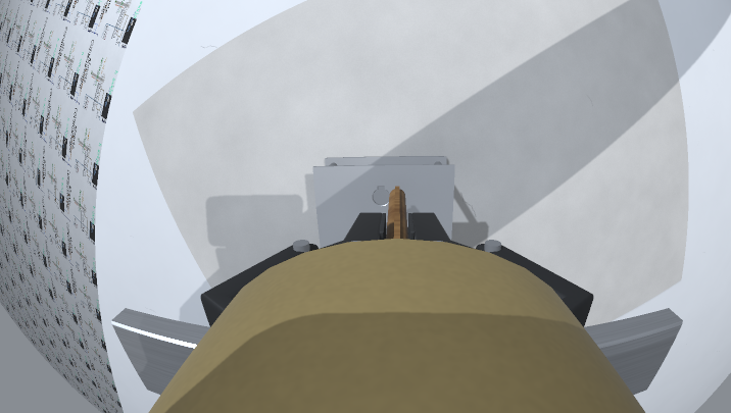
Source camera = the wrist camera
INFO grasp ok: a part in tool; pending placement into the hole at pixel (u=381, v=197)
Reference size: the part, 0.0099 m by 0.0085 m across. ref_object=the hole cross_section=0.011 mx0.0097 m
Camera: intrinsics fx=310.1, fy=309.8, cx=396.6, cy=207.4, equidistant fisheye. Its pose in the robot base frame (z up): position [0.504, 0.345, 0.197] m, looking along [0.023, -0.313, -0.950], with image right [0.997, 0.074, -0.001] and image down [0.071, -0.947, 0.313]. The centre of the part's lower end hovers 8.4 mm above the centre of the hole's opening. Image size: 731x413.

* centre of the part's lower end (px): (397, 196)
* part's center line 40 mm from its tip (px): (397, 228)
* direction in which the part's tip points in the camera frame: [0.00, -0.36, 0.93]
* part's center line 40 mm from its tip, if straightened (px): (397, 223)
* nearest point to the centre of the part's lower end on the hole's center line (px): (380, 201)
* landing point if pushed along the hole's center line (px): (397, 191)

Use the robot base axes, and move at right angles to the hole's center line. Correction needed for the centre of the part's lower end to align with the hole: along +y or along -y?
-y

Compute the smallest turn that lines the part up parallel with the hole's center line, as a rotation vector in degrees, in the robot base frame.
[-3, 0, 0]

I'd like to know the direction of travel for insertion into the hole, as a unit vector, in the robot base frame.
[0.00, 0.00, -1.00]

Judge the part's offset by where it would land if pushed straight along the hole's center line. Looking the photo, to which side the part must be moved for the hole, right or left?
Left

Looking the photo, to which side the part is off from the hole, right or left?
Right

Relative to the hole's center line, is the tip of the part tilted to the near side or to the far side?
near side

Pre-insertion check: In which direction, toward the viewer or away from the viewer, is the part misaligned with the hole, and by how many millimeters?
Toward the viewer, 3.9 mm

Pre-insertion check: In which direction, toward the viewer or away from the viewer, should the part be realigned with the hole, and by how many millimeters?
Away from the viewer, 3.9 mm
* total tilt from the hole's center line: 3°
